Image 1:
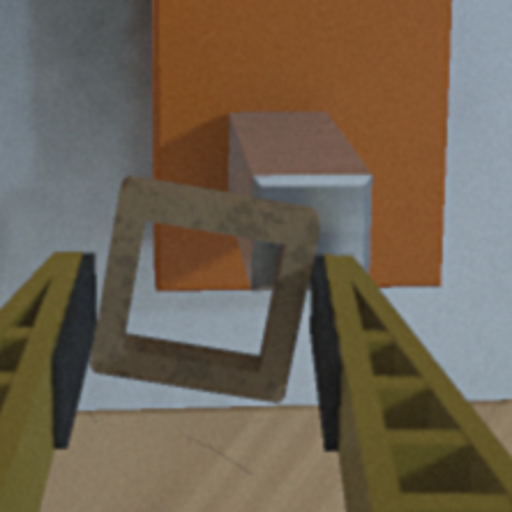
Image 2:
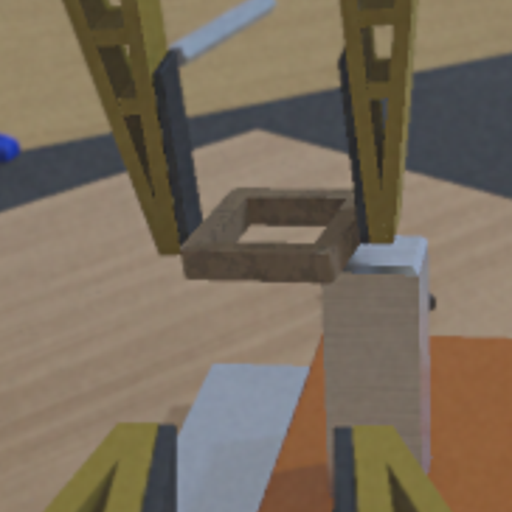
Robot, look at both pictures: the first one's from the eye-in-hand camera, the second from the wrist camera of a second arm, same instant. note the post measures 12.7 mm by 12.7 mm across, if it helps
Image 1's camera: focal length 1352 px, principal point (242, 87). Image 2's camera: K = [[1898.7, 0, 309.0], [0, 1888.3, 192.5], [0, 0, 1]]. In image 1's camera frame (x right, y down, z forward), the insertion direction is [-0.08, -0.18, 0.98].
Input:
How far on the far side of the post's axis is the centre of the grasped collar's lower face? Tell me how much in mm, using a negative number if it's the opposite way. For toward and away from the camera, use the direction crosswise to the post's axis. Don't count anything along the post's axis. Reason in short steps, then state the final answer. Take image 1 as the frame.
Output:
Image 1: leading end at (204, 281), post at (312, 235)
Image 2: leading end at (283, 248), post at (375, 249)
Let g be the gap along the axis, d the offset away from image 1's camera, and s the offset to the right in image 1
s ≈ -12.3 mm
In image 1 it looks -0.4 mm out along the axis: 0.32 g + 0.94 d + 0.13 s = -0.4
In image 2 it looks 0.4 mm out along the axis: 0.93 g - 0.36 d + 0.06 s = 0.4
Solving: g = 1.5 mm, d = 0.8 mm
Final answer: 0.8
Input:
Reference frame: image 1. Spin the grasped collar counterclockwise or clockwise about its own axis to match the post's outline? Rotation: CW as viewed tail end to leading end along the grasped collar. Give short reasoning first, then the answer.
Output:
Across its leading end, its midline runs from (107, 265) to (300, 298)
Matched to the post, that would run from (106, 280) to (302, 282)
So it's rolled about 10° clockwise
Final answer: Counterclockwise
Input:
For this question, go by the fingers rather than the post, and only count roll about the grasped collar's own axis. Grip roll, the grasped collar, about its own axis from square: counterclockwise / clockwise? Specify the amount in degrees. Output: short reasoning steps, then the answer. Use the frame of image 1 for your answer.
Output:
Across its leading end, its midline runs from (107, 265) to (300, 298)
Square in the fingers, that would run from (106, 280) to (302, 282)
So it's rolled about 10° clockwise
Final answer: Clockwise, 10°
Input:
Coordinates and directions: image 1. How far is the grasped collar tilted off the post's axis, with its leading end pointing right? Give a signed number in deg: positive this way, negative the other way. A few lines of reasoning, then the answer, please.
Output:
Leading end at (204, 281)
10 mm back along its center line: (202, 321)
If it were straight, that would be at (210, 315)
The difference has a component of 9.9 px left
At about 10.31 px/mm, that's 9.9 / 10.31 = 1.0 mm
Its tail end leans asin(1.0 / 10) = 6° that way, so its leading end points right
Final answer: 6
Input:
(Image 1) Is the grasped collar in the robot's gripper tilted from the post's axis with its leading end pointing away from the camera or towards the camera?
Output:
Towards
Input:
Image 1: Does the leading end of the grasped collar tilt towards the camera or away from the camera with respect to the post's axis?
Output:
Towards
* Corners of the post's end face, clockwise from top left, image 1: (261, 186), (365, 185), (362, 284), (260, 286)
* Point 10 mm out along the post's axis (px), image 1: (326, 265)
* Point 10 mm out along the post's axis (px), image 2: (373, 178)
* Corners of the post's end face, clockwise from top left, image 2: (340, 234), (420, 236), (412, 266), (328, 264)
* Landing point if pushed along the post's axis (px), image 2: (283, 259)
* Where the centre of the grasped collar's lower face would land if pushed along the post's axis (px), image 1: (203, 277)
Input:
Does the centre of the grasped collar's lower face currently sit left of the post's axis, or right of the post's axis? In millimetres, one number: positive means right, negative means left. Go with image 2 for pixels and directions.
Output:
-12.0
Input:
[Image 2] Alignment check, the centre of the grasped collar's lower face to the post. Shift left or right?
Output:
Right
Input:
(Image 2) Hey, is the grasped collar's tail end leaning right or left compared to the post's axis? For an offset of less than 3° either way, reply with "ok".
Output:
Left
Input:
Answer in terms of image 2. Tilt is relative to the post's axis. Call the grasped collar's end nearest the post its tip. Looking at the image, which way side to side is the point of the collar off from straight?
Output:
Right
